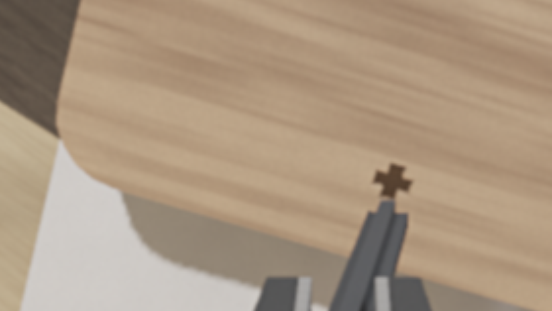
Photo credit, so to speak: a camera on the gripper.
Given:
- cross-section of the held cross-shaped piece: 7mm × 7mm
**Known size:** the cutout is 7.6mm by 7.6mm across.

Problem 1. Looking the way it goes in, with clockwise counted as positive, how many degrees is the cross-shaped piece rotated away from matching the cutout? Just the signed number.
-17

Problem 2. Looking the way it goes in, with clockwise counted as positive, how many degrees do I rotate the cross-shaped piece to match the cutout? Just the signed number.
+17

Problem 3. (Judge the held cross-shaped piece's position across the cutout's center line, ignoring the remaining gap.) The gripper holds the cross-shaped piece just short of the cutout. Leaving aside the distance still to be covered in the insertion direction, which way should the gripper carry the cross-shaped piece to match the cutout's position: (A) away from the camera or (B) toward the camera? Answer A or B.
A

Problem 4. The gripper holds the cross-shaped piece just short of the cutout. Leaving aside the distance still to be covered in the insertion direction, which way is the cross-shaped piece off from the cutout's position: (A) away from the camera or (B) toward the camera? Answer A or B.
B

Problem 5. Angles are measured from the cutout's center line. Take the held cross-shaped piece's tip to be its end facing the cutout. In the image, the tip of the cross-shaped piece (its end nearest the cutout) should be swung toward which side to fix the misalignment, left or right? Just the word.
left

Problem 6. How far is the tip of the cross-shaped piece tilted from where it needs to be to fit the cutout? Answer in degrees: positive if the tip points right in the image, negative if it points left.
+8°

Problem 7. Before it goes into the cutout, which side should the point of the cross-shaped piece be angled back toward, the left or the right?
It should be angled back toward the left.

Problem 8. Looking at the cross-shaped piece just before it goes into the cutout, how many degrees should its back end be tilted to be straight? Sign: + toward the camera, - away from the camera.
-2°

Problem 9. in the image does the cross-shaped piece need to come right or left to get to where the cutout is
right
